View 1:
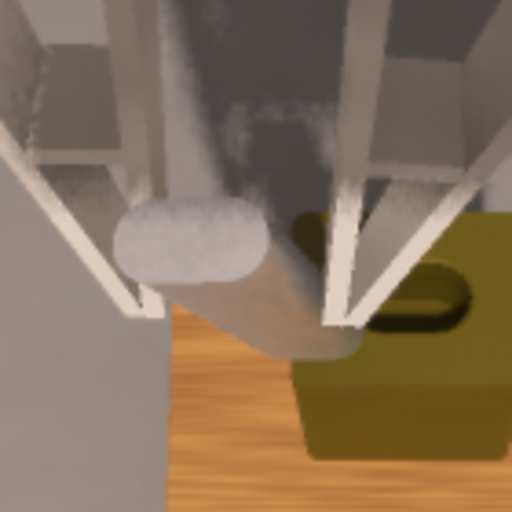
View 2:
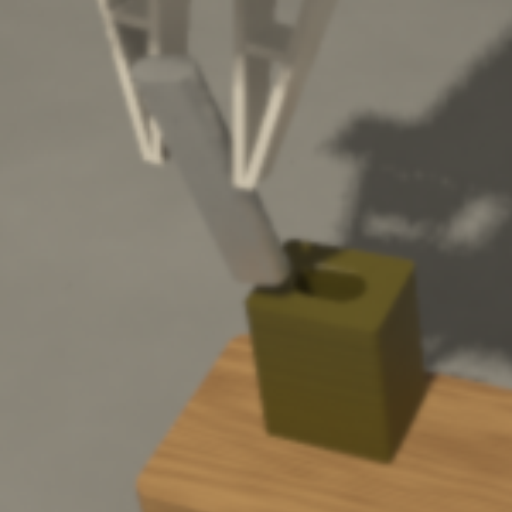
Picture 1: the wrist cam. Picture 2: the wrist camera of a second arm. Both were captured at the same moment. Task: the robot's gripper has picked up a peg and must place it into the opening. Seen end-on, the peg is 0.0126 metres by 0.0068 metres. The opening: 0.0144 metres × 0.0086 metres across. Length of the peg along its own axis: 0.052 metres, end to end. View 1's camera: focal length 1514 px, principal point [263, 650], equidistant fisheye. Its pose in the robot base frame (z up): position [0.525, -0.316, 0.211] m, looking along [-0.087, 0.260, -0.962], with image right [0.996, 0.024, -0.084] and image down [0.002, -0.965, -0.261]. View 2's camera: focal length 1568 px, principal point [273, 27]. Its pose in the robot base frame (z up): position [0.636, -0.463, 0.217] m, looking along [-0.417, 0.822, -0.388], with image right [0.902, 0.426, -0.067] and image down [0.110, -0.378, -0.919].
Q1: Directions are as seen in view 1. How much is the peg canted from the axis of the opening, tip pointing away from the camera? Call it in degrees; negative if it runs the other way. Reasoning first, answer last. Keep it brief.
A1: Tip at [309, 329]
50 mm back along its center line: [195, 244]
If it were straight, that would be at [273, 118]
The difference has a component of 111.6 px towards the camera
At about 11.11 px/mm, that's 111.6 / 11.11 = 10.0 mm
Its back end leans asin(10.0 / 50) = 12° that way, so its tip points away from the camera
Final answer: 12
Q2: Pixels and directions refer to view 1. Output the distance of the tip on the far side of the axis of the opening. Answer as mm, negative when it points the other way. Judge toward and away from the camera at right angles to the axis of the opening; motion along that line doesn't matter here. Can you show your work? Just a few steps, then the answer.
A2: View 1: tip at [309, 329], opening at [408, 295]
View 2: tip at [260, 270], opening at [330, 282]
Let g be the gap along the axis, d the offset away from view 1's camera, and s the offset to the right in view 1
s ≈ -11.5 mm
In view 1 it looks -3.9 mm out along the axis: 0.37 g + 0.93 d + 0.08 s = -3.9
In view 2 it looks 3.9 mm out along the axis: 0.78 g + 0.57 d - 0.25 s = 3.9
Solving: g = 5.2 mm, d = -5.3 mm
Final answer: -5.3
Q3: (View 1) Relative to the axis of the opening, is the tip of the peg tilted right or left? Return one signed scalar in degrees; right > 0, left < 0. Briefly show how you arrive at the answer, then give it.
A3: Tip at [309, 329]
50 mm back along its center line: [195, 244]
If it were straight, that would be at [273, 118]
The difference has a component of 85.1 px left
At about 12.54 px/mm, that's 85.1 / 12.54 = 6.8 mm
Its back end leans asin(6.8 / 50) = 8° that way, so its tip points right
Final answer: 8
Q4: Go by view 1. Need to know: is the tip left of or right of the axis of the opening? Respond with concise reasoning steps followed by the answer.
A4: Tip at [309, 329], opening at [408, 295]
Gap along the axis ≈ 5.1 mm
Pushed straight in, it lands at [311, 344]
Its miss has a component of 100.3 px left
Scale that way ≈ 8.71 px/mm
Offset = 100.3 / 8.71 = 11.5 mm
Final answer: Left
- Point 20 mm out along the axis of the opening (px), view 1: [409, 225]
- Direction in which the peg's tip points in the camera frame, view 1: [0.21, -0.07, 0.98]
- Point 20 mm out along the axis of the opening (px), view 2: [318, 197]
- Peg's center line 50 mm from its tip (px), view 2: [167, 75]
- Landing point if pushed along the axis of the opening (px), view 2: [264, 291]
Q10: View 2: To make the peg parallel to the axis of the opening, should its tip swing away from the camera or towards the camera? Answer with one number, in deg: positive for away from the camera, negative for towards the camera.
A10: -7
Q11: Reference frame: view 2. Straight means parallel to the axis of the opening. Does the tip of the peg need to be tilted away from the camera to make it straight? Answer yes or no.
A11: no
